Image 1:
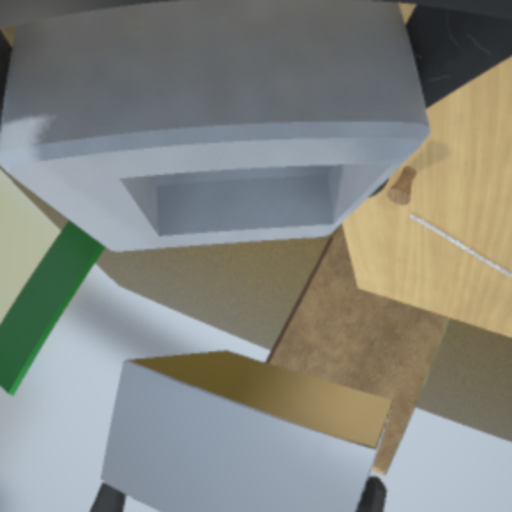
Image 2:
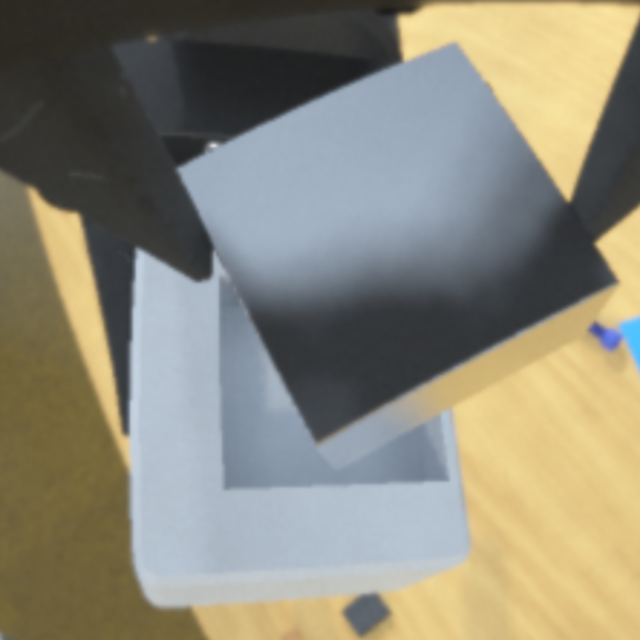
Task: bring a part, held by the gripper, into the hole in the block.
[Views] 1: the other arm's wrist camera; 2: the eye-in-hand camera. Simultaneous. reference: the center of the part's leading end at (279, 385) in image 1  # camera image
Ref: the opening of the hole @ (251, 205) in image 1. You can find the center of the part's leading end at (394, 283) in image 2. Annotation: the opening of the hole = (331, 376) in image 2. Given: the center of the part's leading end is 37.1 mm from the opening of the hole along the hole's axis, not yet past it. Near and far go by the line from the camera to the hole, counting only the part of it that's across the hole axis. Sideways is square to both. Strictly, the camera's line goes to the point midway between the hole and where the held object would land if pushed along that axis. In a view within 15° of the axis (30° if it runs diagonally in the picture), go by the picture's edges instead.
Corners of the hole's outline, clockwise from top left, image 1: (119, 178), (392, 163), (333, 224), (158, 236)
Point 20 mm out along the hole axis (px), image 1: (259, 301)
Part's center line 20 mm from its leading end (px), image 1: (254, 474)
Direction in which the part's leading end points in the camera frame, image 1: [0.25, -0.97, 0.01]
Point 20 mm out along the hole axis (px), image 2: (354, 334)
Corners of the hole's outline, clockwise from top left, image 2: (219, 274), (424, 283), (449, 481), (224, 489)
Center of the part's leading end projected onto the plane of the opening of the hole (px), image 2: (342, 371)
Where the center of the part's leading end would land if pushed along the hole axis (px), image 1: (263, 203)
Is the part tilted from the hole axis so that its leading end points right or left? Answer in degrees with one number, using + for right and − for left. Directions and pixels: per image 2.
12
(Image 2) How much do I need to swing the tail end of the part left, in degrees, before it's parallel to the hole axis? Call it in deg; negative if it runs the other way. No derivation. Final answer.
-12
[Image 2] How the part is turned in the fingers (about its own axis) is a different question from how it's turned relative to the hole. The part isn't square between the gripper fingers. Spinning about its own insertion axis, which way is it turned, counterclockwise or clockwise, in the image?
counterclockwise
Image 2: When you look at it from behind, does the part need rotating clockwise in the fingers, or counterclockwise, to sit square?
clockwise
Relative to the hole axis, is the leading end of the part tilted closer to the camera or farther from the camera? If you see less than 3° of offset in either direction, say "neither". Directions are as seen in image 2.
Farther
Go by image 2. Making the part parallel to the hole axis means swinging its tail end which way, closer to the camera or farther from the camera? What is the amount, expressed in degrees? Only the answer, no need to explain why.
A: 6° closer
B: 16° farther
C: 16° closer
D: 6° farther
B
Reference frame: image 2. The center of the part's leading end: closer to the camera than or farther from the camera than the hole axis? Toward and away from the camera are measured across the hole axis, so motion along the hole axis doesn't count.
Farther
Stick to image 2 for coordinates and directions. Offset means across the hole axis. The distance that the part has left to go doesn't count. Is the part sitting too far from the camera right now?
Yes
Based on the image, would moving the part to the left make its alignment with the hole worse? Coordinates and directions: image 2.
No
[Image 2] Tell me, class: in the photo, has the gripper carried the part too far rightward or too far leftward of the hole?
It has carried it too far rightward.
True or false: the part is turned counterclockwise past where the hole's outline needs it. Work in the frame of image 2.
True
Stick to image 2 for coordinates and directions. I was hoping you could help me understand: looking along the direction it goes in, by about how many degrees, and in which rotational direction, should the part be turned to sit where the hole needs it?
24° clockwise
